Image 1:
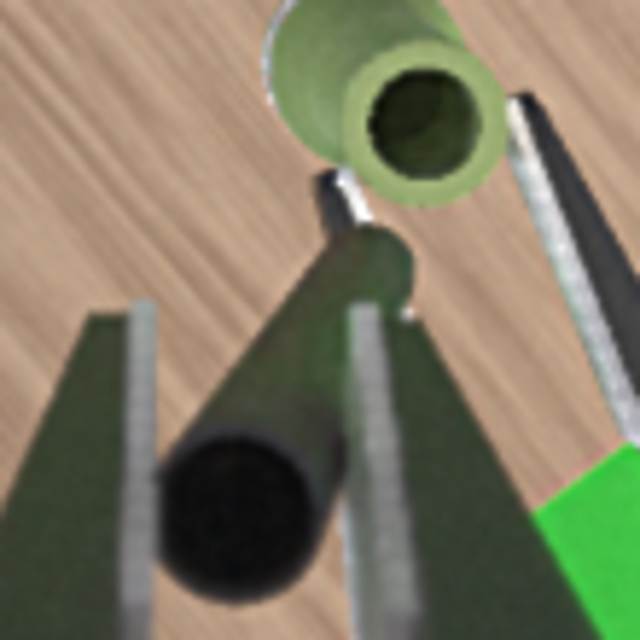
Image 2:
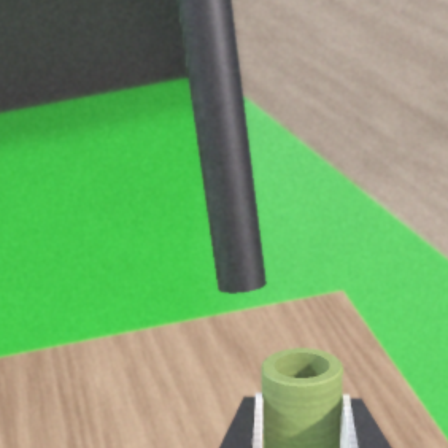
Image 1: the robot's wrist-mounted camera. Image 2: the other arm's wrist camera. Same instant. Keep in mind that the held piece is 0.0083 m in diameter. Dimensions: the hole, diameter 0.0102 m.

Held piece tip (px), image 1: [367, 271]
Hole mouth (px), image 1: [424, 123]
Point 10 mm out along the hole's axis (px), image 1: [437, 136]
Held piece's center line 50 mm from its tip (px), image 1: [336, 328]
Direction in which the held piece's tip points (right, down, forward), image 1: [0.11, -0.05, 0.99]
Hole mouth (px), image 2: [301, 365]
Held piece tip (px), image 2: [242, 286]
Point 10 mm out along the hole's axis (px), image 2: [301, 315]
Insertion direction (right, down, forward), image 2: [0.01, 0.89, 0.45]
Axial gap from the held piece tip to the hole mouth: 18.7 mm
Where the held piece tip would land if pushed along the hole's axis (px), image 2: [245, 384]
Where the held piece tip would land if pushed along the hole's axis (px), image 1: [347, 240]

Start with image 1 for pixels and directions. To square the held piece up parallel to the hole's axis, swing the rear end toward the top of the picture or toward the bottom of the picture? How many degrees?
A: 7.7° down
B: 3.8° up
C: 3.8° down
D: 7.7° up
C

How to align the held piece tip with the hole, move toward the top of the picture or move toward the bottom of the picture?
Up

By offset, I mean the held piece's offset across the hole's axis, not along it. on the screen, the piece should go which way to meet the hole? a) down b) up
b

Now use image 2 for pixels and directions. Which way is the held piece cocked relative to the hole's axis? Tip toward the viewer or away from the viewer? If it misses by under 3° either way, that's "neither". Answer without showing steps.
Toward
